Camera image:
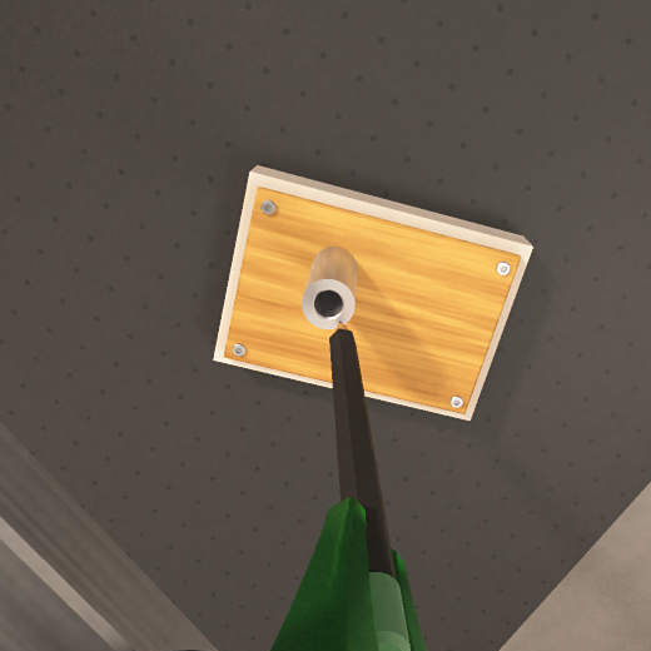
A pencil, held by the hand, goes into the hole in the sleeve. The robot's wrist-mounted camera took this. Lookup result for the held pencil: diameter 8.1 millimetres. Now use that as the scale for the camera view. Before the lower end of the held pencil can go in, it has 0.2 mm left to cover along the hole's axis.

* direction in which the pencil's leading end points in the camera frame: [-0.08, -0.36, 0.93]
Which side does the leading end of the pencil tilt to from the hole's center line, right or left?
left
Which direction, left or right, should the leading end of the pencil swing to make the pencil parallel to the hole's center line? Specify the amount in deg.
right, 4 deg
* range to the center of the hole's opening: 21.0 cm
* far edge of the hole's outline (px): (326, 318)
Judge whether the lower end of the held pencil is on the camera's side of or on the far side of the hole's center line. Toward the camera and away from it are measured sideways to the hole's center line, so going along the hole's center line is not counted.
far side
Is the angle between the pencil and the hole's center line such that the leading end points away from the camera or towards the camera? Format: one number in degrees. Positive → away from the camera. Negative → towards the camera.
+1
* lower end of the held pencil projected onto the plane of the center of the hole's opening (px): (340, 322)
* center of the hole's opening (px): (328, 304)
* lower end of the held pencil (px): (340, 322)
